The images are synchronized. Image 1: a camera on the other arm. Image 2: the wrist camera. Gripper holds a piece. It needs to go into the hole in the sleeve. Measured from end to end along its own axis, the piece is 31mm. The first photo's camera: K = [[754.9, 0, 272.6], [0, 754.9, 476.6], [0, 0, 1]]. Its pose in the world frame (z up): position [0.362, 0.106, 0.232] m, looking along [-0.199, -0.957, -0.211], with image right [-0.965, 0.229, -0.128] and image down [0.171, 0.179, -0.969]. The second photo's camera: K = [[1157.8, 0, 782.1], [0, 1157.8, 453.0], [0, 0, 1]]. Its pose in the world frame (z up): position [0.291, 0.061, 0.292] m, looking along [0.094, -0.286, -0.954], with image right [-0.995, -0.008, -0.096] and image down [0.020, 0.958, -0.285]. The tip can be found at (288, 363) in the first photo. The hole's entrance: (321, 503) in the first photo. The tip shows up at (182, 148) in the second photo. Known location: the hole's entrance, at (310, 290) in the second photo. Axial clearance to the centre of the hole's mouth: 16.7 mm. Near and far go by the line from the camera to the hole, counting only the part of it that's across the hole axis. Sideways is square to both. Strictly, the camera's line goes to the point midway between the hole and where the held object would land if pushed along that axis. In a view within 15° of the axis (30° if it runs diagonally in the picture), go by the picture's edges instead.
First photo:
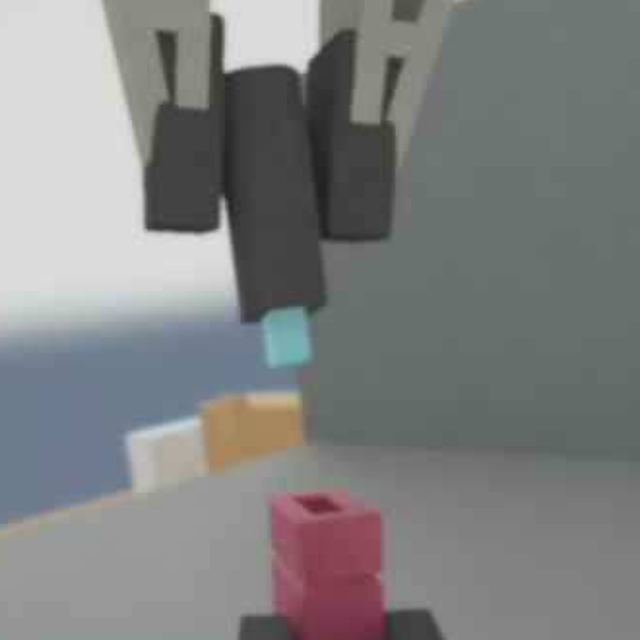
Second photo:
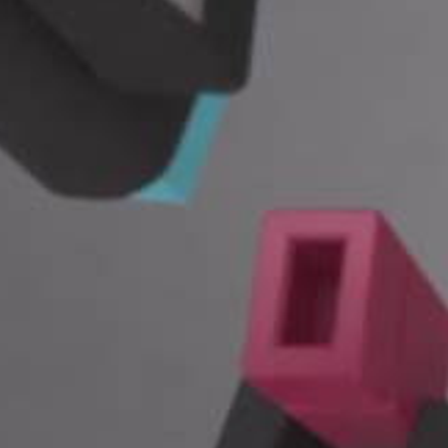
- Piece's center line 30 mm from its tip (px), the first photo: (254, 101)
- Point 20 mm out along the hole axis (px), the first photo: (315, 334)
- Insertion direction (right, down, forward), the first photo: [0.05, 0.98, 0.19]
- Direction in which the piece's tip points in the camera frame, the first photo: [0.14, 0.98, 0.11]
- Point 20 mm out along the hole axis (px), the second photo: (188, 160)
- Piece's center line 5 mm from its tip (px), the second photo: (139, 100)
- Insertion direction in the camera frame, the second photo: [0.01, 0.29, 0.96]
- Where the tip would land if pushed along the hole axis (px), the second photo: (284, 257)
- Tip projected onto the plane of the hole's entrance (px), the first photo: (294, 500)

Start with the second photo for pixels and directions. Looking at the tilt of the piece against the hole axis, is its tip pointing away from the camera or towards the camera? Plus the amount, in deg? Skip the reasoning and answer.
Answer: Towards, 6.7°

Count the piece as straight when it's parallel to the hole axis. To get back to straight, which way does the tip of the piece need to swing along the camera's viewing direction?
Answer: Away from the camera

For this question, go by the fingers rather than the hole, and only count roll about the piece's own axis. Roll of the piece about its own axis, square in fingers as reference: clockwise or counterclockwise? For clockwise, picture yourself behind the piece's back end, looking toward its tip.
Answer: Clockwise

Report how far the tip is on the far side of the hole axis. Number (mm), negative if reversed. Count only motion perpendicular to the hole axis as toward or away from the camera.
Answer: 4

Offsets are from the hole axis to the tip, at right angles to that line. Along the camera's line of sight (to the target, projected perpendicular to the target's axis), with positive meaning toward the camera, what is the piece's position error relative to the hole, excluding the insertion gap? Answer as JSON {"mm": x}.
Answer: {"mm": -4}

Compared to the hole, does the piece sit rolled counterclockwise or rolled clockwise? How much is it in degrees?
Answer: Clockwise, 6.8°

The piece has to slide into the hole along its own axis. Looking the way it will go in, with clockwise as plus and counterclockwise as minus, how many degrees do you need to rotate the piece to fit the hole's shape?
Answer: -6.8°
